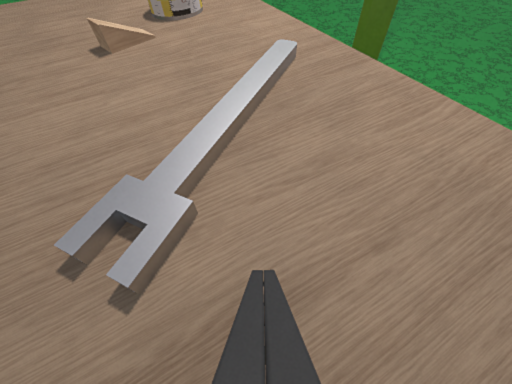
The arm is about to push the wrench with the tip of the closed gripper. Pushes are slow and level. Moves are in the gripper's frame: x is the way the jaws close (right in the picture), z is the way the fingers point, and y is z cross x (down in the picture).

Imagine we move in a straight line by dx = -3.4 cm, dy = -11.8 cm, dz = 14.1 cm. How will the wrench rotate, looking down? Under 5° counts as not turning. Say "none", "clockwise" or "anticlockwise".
anticlockwise

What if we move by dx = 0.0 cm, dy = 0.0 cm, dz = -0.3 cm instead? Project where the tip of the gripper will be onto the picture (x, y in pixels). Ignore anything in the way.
(263, 283)

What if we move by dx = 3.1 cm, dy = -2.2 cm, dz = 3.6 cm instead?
(309, 215)
